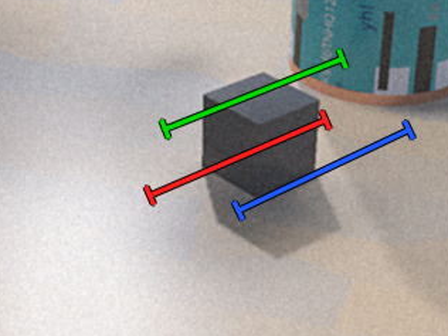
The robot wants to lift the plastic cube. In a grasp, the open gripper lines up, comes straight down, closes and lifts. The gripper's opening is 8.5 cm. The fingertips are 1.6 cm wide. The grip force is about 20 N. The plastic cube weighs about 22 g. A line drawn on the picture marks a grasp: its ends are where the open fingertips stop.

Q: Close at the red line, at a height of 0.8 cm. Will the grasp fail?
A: No
